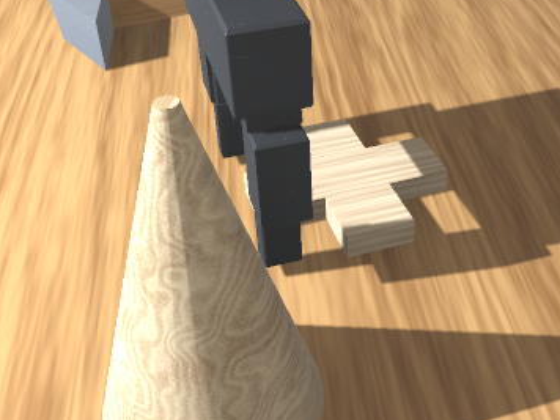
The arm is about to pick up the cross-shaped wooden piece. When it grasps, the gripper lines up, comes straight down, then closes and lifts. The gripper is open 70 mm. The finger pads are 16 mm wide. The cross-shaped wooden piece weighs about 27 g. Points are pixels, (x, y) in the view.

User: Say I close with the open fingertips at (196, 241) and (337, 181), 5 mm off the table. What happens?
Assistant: A finger hits the cross-shaped wooden piece on the way in.
